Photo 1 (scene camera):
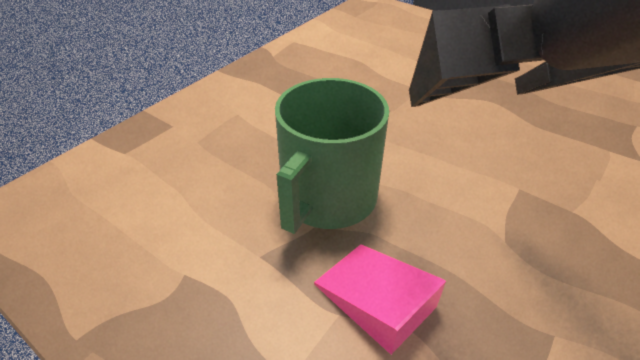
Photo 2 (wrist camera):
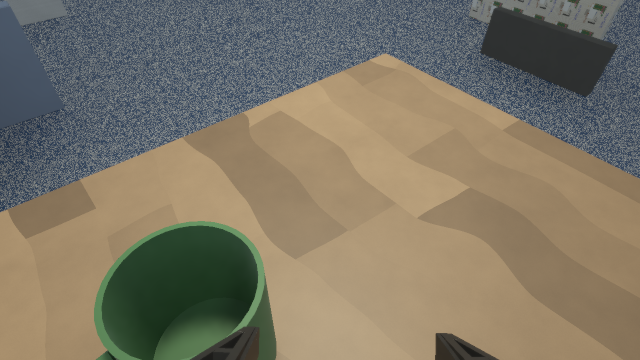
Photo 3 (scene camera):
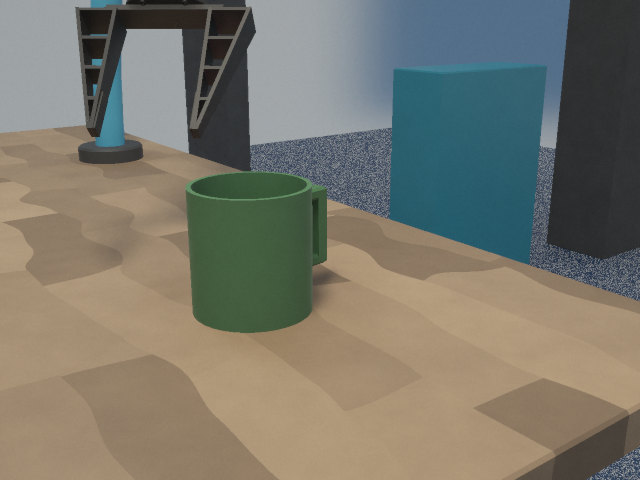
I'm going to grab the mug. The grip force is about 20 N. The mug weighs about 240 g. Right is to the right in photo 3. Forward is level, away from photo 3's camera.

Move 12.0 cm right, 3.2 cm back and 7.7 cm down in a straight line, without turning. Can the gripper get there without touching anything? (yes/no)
no
